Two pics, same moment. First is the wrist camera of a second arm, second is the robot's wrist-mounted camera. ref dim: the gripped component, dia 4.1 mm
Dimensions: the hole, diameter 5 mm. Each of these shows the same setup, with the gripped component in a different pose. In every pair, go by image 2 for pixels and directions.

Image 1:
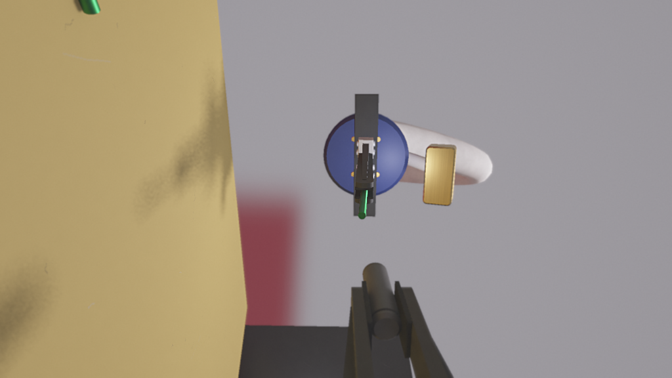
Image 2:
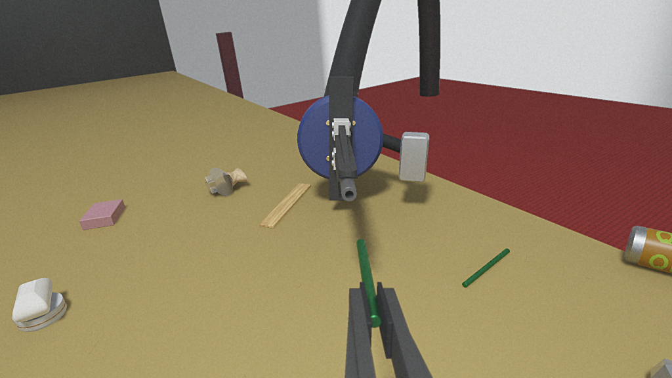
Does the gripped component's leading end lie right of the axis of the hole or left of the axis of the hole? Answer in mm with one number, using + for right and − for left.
1.5
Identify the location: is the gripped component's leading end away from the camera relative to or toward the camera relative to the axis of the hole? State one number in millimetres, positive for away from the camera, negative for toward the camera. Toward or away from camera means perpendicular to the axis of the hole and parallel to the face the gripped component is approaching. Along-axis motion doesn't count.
1.1
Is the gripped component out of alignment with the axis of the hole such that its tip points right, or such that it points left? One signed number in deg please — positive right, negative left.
0.3
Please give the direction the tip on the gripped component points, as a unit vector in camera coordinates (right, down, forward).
[0.00, -0.25, 0.97]
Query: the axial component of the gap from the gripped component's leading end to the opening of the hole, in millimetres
58.0 mm

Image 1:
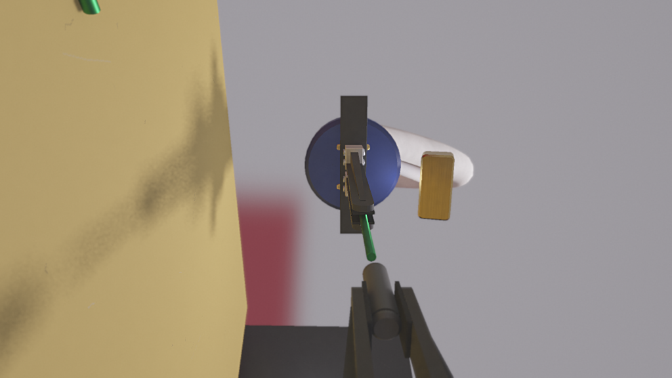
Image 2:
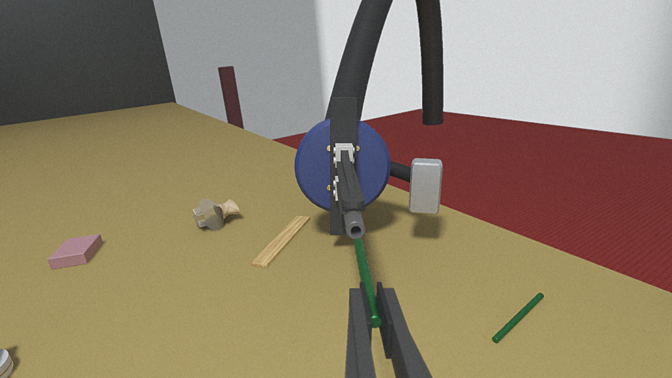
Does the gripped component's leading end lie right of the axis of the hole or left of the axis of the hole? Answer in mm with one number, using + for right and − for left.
0.0
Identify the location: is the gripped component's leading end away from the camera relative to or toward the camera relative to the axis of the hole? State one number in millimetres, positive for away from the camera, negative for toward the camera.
0.0
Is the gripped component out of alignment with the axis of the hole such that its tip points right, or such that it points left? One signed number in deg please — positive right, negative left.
0.0
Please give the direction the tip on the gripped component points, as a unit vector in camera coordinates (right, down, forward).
[-0.03, -0.26, 0.97]
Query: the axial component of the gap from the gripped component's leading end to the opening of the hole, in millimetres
13.3 mm
